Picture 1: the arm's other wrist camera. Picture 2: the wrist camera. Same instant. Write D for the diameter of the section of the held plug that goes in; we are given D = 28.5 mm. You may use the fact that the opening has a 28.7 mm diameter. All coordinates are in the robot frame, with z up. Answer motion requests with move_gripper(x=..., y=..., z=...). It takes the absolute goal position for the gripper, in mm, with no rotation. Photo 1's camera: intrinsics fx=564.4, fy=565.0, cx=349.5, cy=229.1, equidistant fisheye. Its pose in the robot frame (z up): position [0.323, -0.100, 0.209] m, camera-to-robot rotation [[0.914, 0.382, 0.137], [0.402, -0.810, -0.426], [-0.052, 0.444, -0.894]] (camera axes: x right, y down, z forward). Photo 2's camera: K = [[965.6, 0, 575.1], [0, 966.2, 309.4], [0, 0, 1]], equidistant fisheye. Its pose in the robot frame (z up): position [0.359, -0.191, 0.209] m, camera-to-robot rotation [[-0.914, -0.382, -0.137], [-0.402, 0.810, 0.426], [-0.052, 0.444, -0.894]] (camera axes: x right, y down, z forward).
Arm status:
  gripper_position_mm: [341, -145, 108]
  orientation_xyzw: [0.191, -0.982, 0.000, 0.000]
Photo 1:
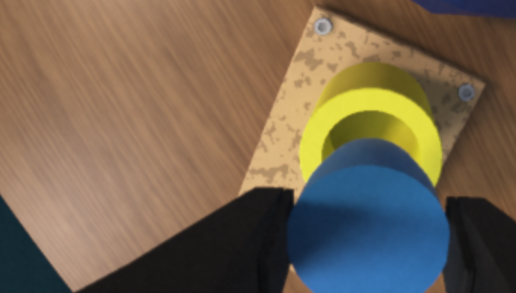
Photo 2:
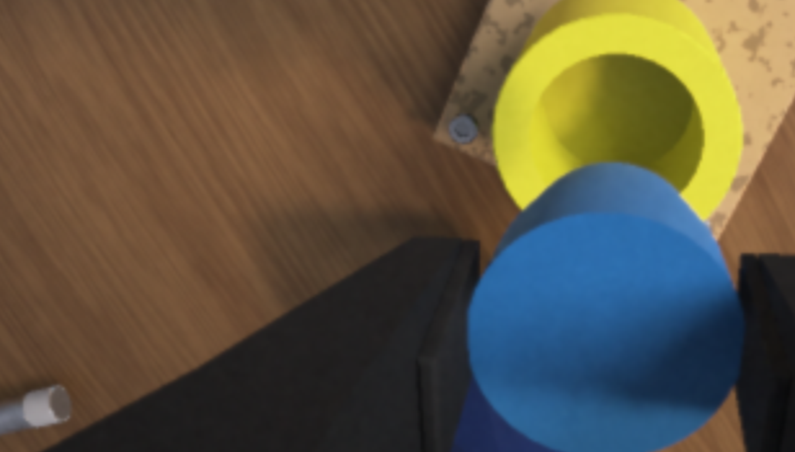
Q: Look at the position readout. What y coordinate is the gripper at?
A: -145 mm
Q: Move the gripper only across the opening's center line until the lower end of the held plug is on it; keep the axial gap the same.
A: move_gripper(x=343, y=-150, z=108)
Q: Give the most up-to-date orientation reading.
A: [0.191, -0.982, 0.000, 0.000]
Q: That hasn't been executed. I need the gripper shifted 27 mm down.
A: move_gripper(x=341, y=-145, z=81)
